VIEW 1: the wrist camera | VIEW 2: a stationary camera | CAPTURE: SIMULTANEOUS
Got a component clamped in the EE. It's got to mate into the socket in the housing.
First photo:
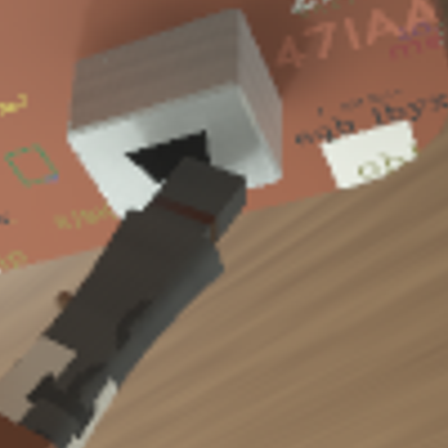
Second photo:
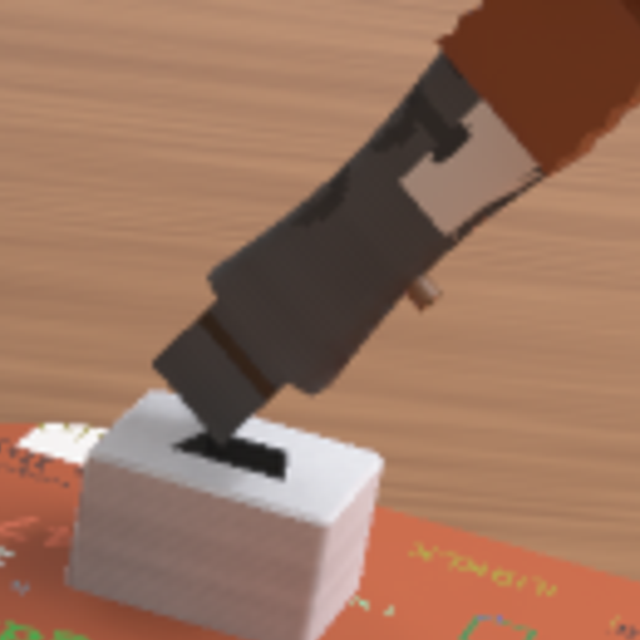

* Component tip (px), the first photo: [221, 181]
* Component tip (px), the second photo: [198, 396]
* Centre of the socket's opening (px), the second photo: [237, 452]
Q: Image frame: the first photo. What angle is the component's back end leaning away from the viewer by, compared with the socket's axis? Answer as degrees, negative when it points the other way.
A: 9
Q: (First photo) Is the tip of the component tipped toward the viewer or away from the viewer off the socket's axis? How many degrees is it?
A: Toward, 9°
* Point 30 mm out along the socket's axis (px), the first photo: [159, 431]
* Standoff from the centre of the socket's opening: 2 mm
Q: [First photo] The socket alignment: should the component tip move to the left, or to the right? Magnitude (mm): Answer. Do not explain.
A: Left, 4 mm
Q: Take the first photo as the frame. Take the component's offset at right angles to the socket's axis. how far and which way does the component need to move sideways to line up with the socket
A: 4 mm left
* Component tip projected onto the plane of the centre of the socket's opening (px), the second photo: [193, 424]
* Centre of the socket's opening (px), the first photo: [174, 159]
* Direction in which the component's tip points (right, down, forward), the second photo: [-0.68, 0.51, 0.52]
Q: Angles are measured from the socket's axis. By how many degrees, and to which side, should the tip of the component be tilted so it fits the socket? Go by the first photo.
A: 33° to the left
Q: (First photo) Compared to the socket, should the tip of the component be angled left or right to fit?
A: Left.
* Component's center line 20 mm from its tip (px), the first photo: [96, 340]
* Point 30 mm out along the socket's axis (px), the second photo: [316, 15]
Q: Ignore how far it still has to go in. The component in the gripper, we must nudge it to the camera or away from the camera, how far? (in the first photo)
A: To the camera, 1 mm.
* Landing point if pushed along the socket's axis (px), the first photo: [221, 165]
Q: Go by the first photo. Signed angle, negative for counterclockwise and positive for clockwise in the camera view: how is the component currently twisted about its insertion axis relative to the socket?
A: 8°
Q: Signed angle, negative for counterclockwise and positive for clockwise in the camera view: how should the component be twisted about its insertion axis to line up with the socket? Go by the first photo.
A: -8°
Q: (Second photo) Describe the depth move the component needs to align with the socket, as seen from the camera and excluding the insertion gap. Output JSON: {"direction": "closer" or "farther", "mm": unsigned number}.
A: {"direction": "closer", "mm": 3}
